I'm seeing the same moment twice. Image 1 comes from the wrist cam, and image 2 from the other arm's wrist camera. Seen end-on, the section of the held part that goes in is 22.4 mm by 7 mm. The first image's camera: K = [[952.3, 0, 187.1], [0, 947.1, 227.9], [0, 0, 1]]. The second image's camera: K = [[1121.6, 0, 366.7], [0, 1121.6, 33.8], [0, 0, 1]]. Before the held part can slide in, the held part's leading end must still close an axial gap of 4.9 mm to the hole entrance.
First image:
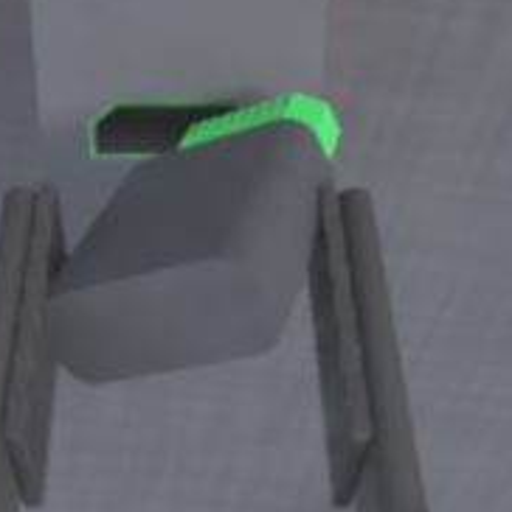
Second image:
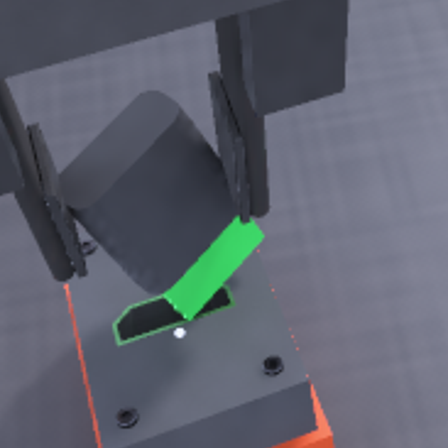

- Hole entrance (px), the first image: (174, 129)
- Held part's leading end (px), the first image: (253, 131)
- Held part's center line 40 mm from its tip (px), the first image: (164, 302)
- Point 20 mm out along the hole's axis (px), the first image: (173, 191)
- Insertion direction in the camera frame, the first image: [0.00, -0.48, 0.88]
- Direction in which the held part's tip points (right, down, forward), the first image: [0.28, -0.52, 0.80]
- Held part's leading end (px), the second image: (217, 270)
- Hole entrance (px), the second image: (172, 309)
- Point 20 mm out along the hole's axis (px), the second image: (154, 242)
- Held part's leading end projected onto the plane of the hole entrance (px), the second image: (221, 286)
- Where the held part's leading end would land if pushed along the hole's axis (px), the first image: (251, 117)
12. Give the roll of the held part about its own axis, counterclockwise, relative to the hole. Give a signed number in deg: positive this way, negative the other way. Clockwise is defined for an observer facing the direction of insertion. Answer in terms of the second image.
+25
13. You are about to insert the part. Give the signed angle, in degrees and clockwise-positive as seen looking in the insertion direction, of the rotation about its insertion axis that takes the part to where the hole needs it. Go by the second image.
+25°
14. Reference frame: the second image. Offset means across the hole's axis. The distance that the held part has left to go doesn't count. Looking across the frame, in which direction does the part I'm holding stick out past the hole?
To the right.
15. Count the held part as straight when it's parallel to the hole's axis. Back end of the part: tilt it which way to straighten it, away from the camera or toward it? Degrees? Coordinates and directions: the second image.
Away from the camera, 5°
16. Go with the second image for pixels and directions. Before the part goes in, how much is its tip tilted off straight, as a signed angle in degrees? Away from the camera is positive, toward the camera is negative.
+5°
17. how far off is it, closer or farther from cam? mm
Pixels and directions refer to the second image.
farther, 2.3 mm
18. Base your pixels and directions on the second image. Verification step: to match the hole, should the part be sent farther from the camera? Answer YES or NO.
NO
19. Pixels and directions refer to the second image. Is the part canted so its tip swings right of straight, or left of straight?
Right
